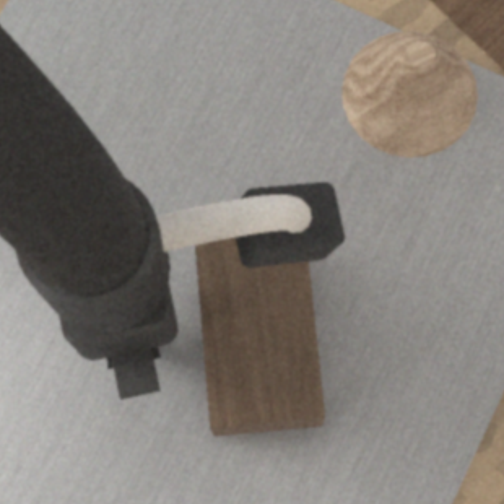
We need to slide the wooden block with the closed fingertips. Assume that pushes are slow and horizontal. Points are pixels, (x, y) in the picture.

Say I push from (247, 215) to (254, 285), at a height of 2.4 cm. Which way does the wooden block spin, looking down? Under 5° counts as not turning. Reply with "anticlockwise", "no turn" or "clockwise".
no turn
